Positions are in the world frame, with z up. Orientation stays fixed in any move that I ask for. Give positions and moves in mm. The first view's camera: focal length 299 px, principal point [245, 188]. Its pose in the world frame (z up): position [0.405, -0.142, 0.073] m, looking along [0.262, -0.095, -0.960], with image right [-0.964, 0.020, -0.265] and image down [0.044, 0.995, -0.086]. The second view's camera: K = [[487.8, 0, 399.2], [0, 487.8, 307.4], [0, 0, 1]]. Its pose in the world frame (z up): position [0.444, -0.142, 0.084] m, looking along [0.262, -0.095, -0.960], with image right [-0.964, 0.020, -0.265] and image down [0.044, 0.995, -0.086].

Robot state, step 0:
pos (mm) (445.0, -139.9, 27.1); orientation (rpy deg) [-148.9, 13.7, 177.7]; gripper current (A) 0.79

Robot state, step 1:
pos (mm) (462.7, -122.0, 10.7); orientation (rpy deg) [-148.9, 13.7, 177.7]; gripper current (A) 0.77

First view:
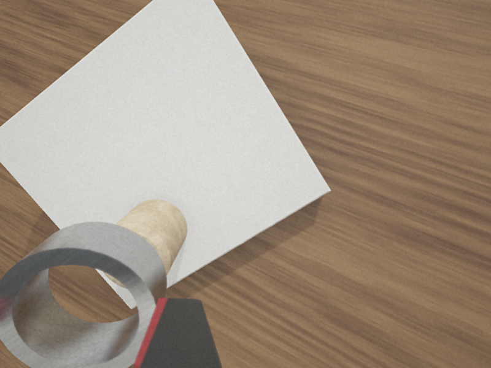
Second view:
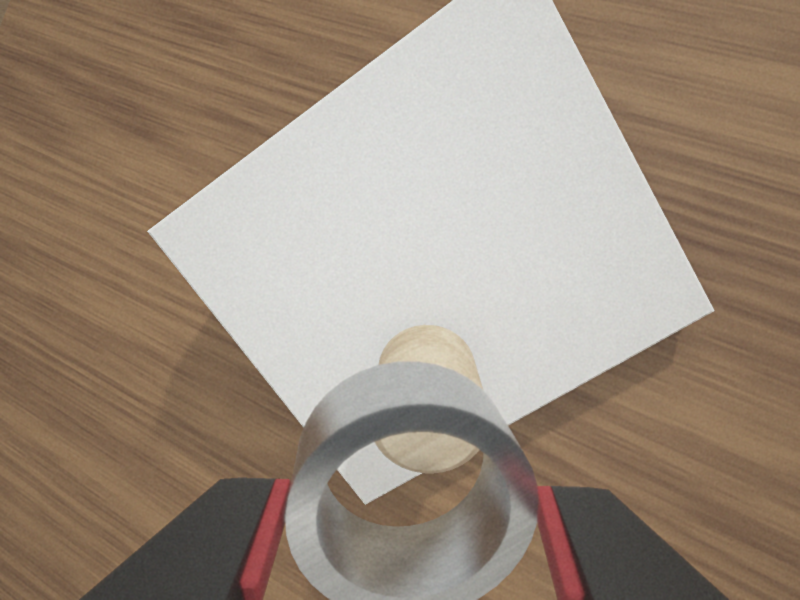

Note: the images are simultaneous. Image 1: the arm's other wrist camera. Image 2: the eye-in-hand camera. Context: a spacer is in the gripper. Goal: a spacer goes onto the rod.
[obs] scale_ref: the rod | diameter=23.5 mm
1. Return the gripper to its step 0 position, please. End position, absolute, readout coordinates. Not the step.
(445.0, -139.9, 27.1)
